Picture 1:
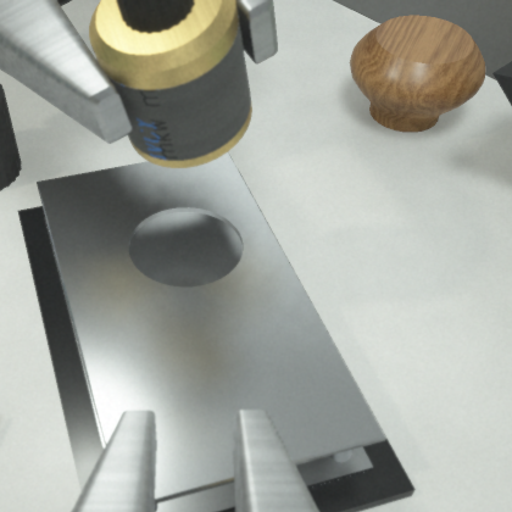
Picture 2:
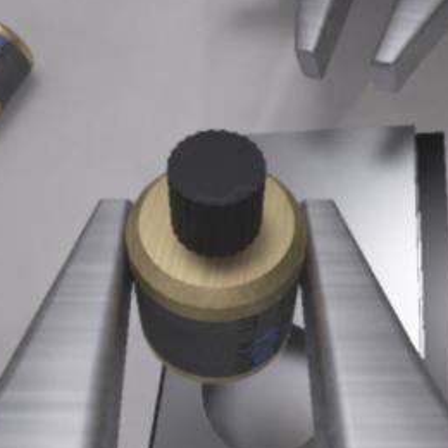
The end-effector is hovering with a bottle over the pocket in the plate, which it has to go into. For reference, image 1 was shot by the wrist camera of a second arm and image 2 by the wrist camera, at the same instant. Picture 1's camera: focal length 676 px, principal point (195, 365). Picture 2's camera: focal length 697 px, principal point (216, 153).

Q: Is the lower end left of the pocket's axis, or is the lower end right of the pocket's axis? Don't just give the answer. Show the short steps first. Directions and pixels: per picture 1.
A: Lower end at (190, 124), pocket at (185, 245)
Gap along the axis ≈ 35.7 mm
Pushed straight in, it lands at (190, 249)
Its miss has a component of 5.1 px right
Scale that way ≈ 3.95 px/mm
Offset = 5.1 / 3.95 = 1.3 mm
=> right
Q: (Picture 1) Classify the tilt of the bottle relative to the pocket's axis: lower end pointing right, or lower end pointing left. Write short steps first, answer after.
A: Lower end at (190, 124)
20 mm back along its center line: (169, 45)
If it were straight, that would be at (190, 28)
The difference has a component of 21.6 px left
At about 5.4 px/mm, that's 21.6 / 5.4 = 4.0 mm
Its back end leans asin(4.0 / 20) = 12° that way, so its lower end points right
=> right
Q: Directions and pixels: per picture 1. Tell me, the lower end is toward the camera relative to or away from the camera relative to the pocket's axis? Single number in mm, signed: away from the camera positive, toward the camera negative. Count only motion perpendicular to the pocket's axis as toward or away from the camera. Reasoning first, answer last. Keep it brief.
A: Picture 1: lower end at (190, 124), pocket at (185, 245)
Picture 2: lower end at (216, 315), pocket at (264, 383)
Let g be the gap along the axis, d the offset away from picture 1's camera, and s the offset to the right in picture 1
s ≈ 1.3 mm
In picture 1 it looks 25.1 mm out along the axis: 0.73 g + 0.68 d = 25.1
In picture 2 it looks 0.7 mm across the axis (right is positive): -0.87 d - 0.5 s = 0.7
Solving: g = 35.8 mm, d = -1.6 mm
=> -1.6
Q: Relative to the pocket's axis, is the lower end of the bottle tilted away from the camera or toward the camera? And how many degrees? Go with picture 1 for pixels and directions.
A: away, 13°
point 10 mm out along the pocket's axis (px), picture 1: (185, 214)
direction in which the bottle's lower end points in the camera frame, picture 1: [0.19, 0.40, 0.90]
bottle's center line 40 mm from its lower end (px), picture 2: (216, 167)
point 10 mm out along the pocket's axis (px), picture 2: (253, 370)
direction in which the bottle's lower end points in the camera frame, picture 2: [0.00, 0.66, 0.75]
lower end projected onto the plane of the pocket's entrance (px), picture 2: (262, 374)
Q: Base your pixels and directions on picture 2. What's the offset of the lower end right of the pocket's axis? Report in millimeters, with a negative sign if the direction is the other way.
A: -0.5
